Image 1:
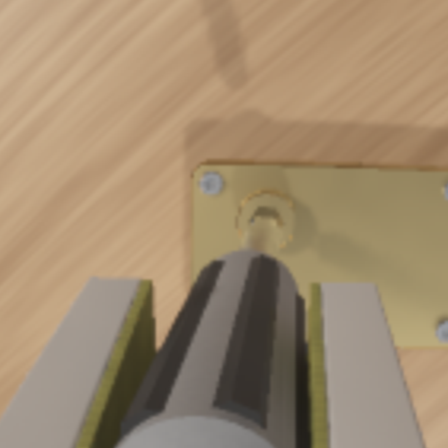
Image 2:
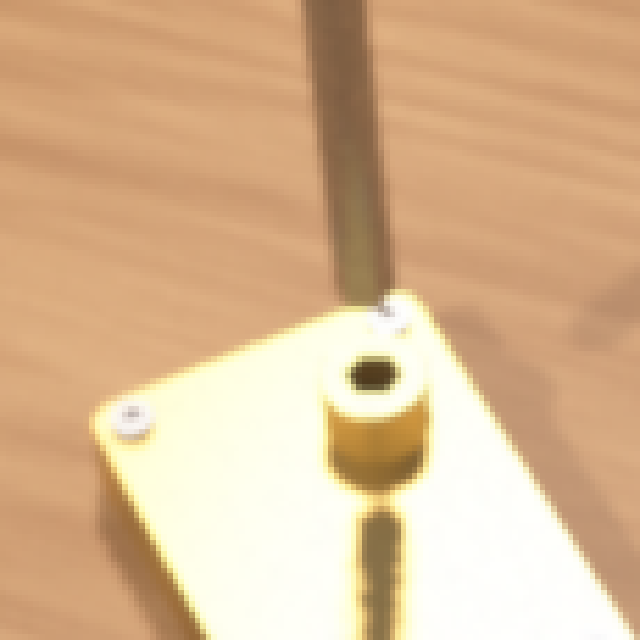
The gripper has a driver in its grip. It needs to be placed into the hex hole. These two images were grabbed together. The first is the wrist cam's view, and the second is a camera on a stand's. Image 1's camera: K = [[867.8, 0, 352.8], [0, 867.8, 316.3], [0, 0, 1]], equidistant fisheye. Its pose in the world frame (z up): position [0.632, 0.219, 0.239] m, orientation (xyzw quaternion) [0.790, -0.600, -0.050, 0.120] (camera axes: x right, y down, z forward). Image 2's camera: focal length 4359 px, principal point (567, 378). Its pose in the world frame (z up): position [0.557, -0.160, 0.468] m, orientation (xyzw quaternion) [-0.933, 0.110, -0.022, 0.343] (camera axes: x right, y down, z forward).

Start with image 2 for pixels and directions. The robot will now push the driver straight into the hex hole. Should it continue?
Yes. It's lined up and straight, so slide it straight in.
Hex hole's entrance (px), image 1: (266, 222)
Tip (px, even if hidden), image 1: (263, 231)
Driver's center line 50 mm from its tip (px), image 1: (253, 275)
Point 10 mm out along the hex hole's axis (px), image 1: (264, 228)
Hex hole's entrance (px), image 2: (373, 374)
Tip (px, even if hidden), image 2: (366, 293)
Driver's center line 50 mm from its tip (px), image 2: (336, 25)
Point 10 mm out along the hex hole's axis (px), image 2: (368, 325)
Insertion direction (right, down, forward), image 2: [0.03, 0.64, 0.76]
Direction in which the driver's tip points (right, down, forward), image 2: [0.04, 0.64, 0.76]
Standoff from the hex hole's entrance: 16 mm
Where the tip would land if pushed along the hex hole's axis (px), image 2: (374, 373)
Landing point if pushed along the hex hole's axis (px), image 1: (266, 221)
